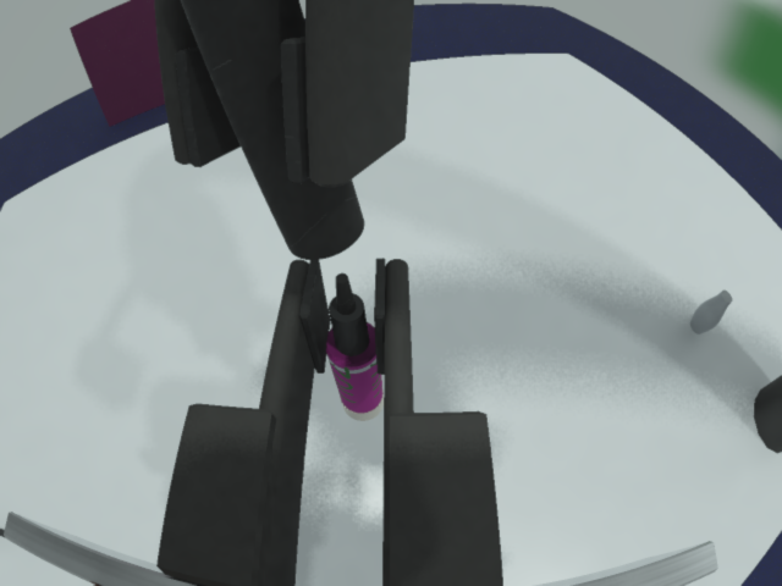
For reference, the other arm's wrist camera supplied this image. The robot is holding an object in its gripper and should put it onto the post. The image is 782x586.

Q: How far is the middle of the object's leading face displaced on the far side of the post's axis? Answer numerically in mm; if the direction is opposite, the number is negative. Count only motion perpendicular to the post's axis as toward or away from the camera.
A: -0.2
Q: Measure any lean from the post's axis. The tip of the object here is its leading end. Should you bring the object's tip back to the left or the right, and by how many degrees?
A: The left, 9°
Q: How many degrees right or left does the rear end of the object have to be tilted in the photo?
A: 9° right.
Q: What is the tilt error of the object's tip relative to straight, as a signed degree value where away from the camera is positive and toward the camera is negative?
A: -7°
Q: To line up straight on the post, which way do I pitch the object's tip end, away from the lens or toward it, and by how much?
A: Away from the lens, 7°
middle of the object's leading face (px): [325, 232]
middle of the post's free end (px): [341, 278]
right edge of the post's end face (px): [348, 277]
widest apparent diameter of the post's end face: 13 px
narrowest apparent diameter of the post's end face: 10 px
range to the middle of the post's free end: 7.5 cm
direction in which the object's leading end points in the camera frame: [0.18, 0.65, 0.74]
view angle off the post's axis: 39 degrees
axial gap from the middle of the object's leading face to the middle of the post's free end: 12.7 mm
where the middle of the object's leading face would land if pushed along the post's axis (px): [334, 280]
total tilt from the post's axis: 12 degrees
